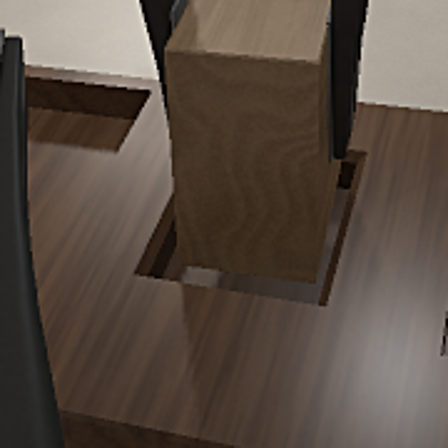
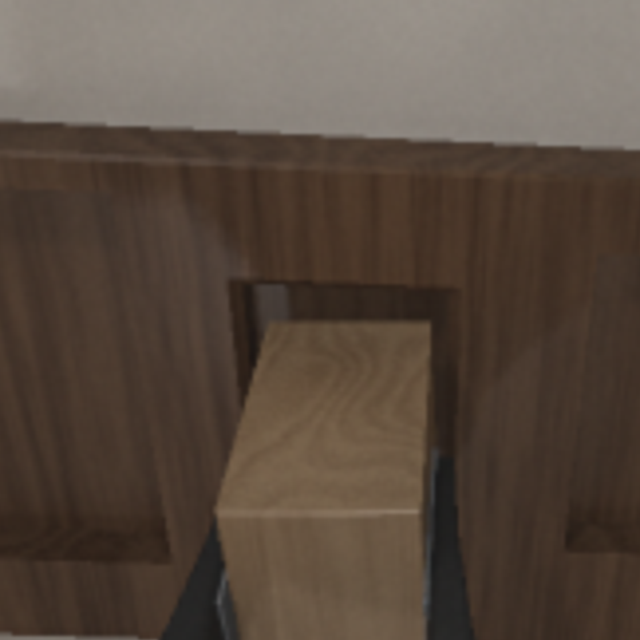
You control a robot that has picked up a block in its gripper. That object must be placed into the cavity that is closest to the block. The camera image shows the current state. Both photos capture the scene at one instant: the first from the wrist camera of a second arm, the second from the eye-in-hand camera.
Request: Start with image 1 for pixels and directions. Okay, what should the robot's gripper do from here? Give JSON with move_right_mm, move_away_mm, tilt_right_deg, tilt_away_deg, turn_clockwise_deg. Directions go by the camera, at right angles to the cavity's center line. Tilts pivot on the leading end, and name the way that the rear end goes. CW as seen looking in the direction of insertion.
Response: {"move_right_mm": -1.3, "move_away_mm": 1.6, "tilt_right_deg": -1, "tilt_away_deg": 0, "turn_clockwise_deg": 3}
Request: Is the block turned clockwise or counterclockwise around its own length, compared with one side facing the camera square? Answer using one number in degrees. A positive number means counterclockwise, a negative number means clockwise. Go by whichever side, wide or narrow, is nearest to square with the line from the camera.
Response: -11
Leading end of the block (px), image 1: [264, 213]
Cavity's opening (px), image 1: [257, 209]
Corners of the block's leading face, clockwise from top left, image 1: [219, 151], [341, 164], [315, 285], [178, 266]
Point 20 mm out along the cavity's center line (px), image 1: [254, 130]
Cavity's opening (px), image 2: [348, 408]
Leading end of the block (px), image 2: [358, 415]
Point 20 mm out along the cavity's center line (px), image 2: [336, 479]
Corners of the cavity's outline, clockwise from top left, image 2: [240, 289], [449, 298], [443, 511], [261, 505]
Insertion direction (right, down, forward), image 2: [0.00, -0.61, 0.79]
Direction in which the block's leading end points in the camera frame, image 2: [-0.02, -0.61, 0.79]
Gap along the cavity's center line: 0 mm
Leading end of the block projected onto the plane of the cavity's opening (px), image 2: [358, 414]
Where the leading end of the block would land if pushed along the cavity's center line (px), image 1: [264, 214]
